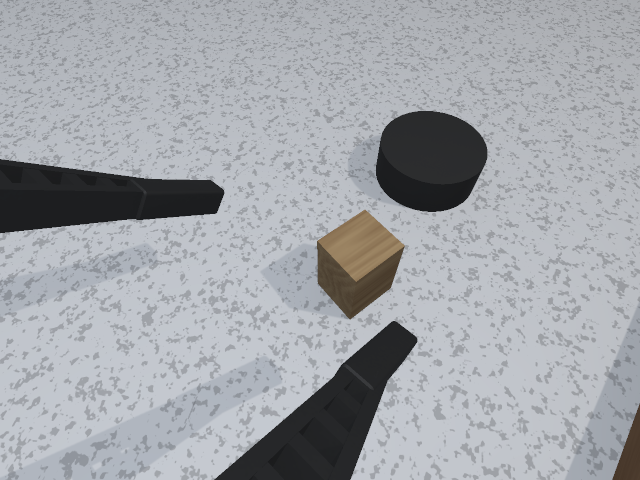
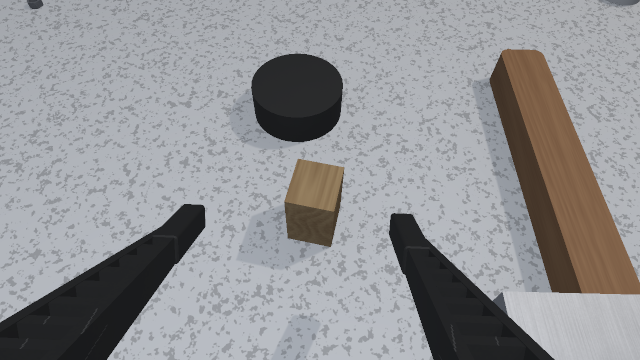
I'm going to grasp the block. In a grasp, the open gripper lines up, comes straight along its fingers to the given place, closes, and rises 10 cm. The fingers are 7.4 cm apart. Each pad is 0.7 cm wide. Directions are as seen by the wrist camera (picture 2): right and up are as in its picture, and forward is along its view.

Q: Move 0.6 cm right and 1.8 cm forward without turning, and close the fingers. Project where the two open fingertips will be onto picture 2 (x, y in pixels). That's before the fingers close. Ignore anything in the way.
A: (230, 212) and (397, 219)

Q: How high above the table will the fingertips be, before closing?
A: 4.1 cm

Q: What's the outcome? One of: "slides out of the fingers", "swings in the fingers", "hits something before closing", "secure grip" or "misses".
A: misses

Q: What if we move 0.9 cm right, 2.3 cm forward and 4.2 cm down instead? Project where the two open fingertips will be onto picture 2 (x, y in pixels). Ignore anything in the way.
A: (239, 305) and (402, 313)

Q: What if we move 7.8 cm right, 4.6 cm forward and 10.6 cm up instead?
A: (382, 0) and (528, 6)
